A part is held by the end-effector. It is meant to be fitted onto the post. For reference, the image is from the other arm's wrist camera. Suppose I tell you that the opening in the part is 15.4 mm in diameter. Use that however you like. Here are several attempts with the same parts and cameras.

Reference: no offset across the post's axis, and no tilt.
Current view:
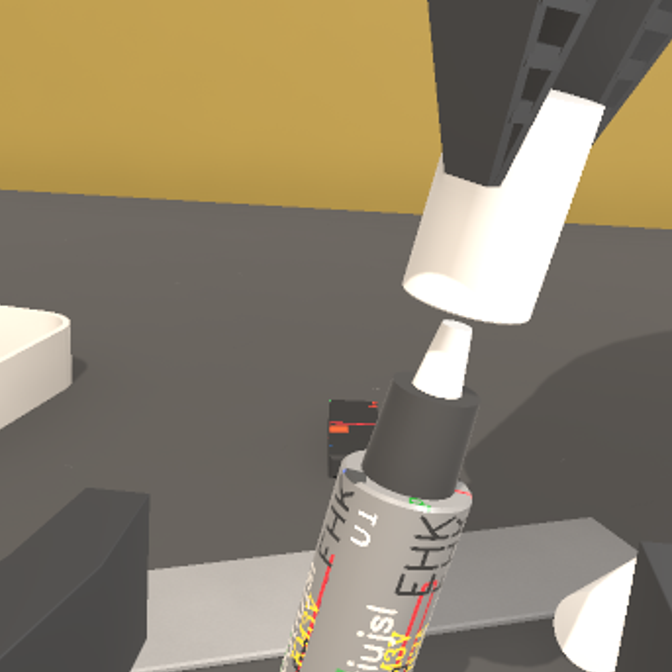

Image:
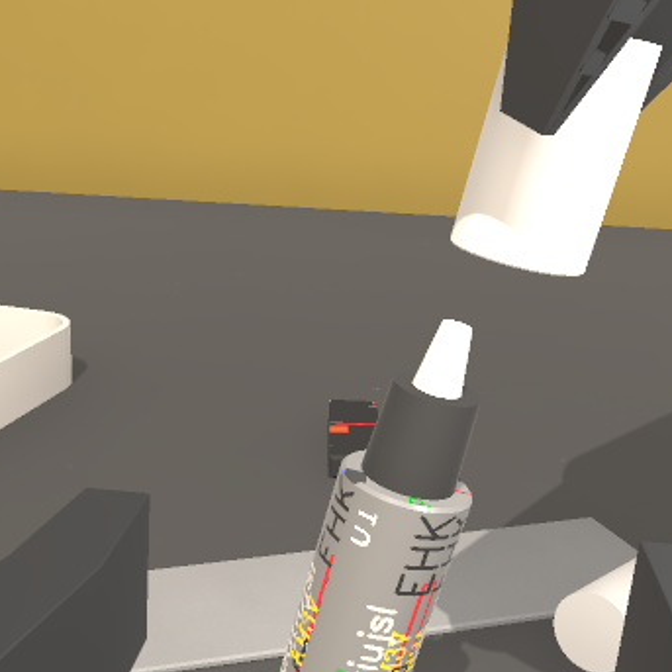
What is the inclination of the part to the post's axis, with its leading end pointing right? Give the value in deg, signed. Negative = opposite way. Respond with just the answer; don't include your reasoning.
+1
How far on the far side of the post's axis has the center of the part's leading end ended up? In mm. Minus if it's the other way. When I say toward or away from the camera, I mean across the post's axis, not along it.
-2
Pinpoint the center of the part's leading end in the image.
x=516, y=256

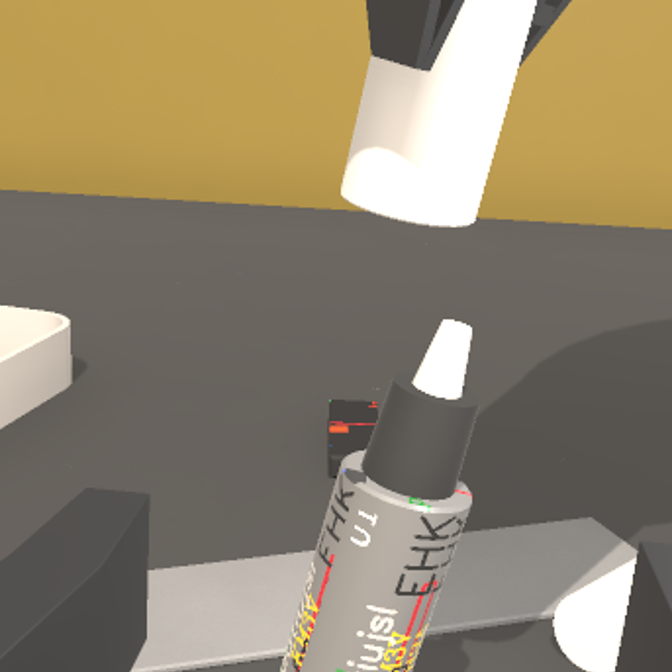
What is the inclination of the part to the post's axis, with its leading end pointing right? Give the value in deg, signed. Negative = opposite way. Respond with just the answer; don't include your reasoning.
+2
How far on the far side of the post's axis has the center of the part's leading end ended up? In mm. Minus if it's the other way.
-4
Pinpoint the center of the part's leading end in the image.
x=406, y=207

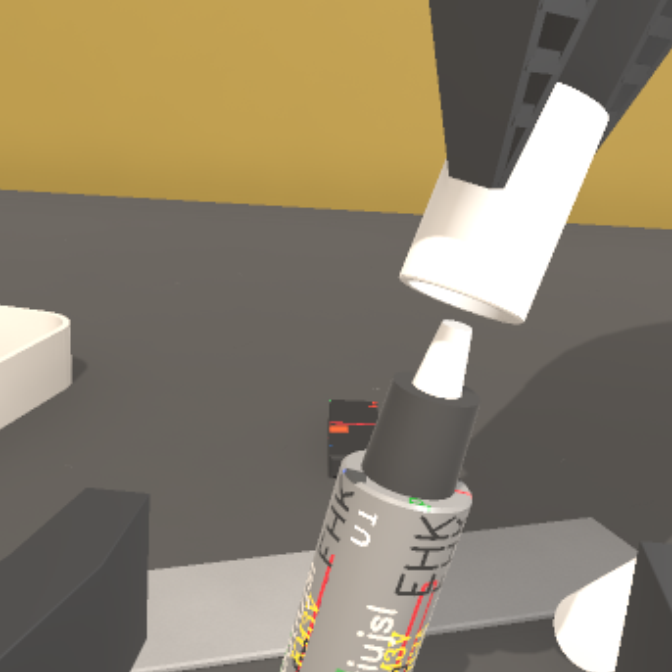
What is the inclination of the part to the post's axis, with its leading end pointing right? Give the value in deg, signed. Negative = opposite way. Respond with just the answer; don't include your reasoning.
-4
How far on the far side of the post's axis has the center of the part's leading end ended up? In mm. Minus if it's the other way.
-2
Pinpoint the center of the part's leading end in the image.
x=460, y=301

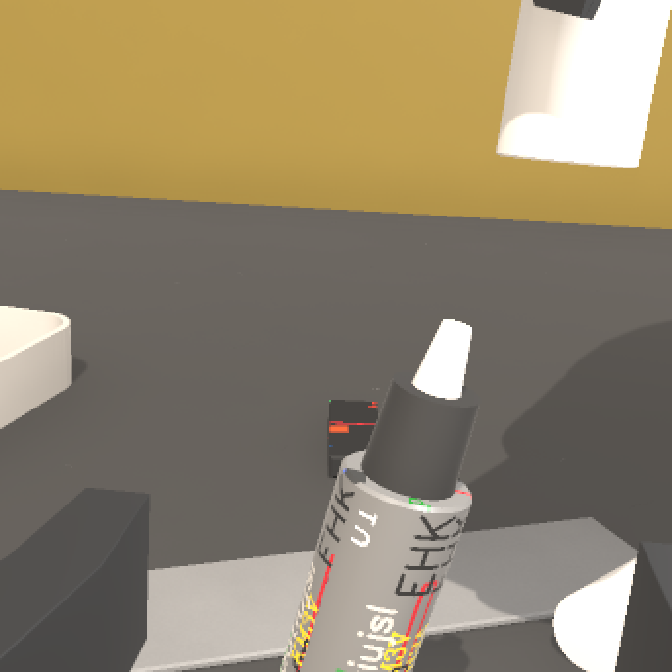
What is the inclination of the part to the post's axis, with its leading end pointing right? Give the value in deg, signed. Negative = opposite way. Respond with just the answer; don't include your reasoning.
+9
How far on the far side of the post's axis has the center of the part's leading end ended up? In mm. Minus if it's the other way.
+3
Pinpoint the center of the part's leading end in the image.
x=565, y=161

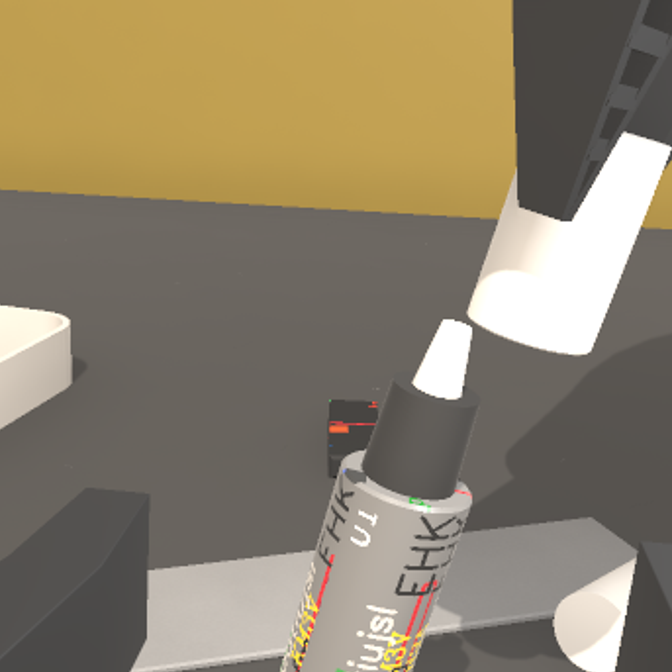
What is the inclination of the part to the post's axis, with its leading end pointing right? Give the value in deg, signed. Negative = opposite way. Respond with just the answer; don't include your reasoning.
-1
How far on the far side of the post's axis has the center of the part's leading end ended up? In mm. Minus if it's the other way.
+6
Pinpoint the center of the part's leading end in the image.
x=528, y=332

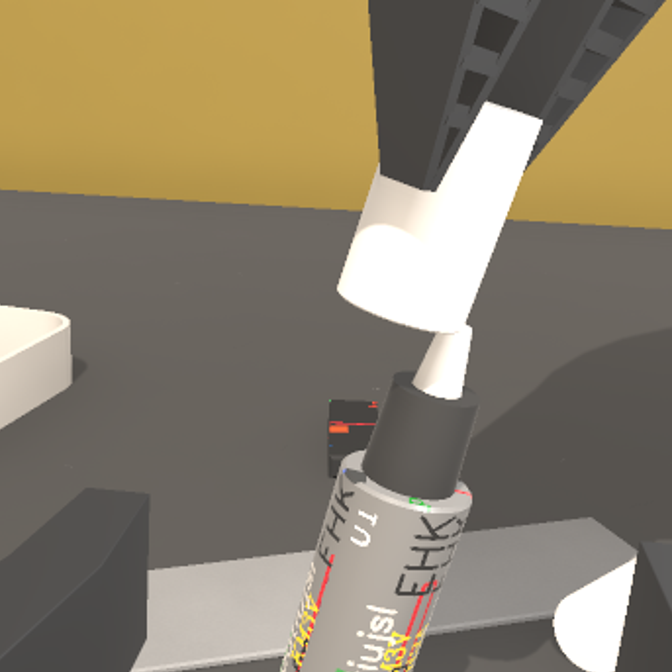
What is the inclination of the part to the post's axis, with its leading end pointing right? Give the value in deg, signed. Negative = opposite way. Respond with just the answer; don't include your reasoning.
-3
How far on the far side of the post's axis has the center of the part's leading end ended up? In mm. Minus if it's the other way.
-4
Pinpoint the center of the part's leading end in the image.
x=399, y=309

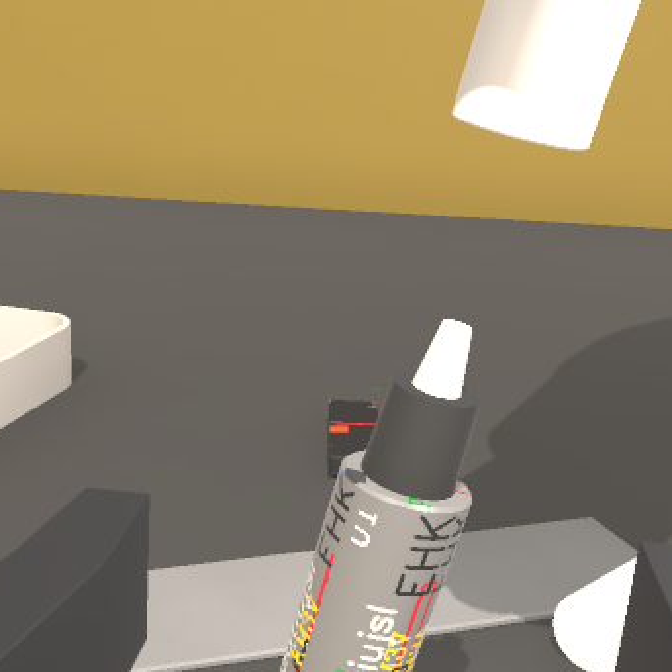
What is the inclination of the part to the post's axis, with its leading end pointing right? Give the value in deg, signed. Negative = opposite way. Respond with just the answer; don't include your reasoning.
0
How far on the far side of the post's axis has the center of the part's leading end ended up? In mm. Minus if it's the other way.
0
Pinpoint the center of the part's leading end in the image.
x=518, y=132
